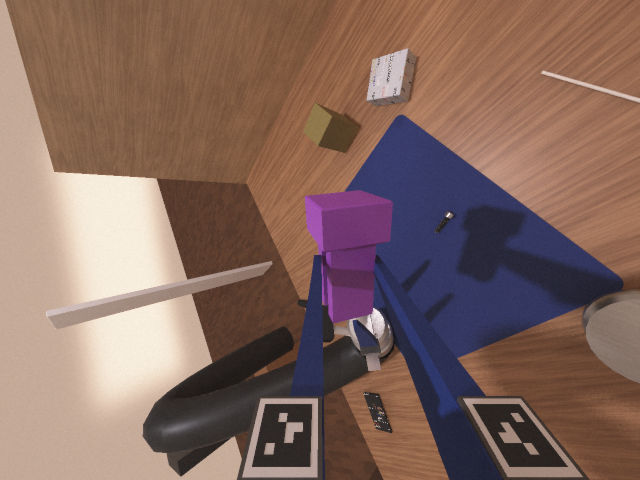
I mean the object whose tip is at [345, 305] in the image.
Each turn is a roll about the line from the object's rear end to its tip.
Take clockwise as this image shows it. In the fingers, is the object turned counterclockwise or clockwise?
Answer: counterclockwise
